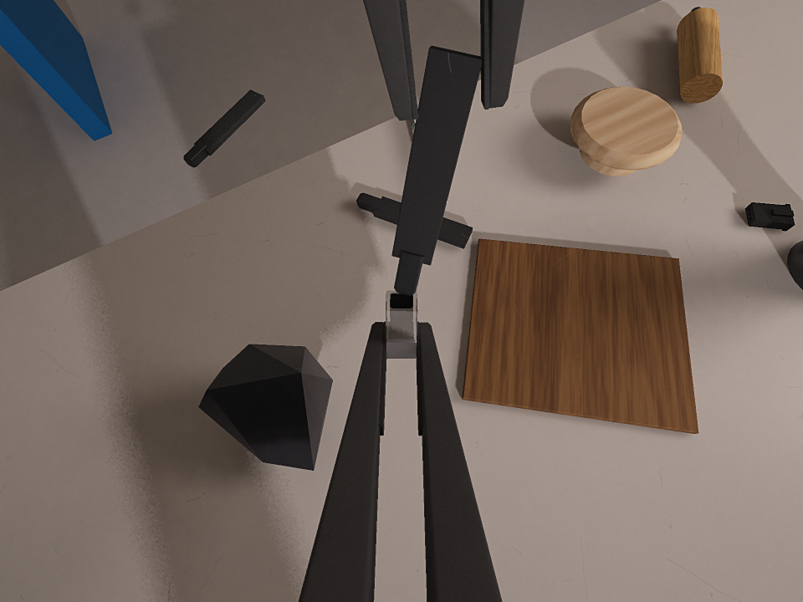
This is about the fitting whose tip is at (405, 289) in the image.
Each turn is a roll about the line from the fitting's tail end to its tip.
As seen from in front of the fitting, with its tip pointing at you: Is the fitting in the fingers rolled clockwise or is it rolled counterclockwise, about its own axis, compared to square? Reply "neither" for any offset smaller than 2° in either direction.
counterclockwise

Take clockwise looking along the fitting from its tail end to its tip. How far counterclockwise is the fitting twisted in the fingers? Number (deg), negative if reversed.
-9.8

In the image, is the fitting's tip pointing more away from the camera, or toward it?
away
